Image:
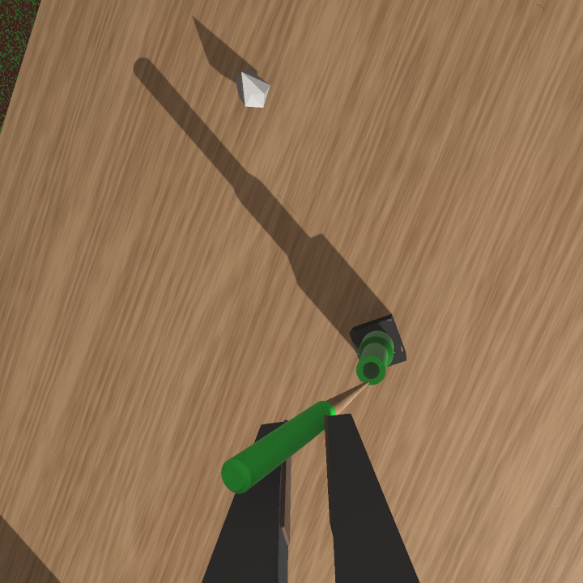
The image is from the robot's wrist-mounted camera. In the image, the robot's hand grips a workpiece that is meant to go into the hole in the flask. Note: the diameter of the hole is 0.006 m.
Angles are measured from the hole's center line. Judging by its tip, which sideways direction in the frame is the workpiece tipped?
Right
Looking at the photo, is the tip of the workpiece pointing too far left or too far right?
It's pointing too far right.
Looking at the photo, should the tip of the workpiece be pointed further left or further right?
It should be pointed further left.
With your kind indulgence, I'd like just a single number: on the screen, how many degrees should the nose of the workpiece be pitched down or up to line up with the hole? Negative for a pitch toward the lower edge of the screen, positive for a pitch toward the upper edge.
-3°
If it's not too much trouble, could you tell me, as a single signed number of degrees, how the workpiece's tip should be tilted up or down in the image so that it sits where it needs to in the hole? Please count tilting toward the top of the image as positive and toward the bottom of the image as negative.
-3°
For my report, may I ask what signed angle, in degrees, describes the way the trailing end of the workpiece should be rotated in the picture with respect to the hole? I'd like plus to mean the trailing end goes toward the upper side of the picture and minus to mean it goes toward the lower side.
+3°
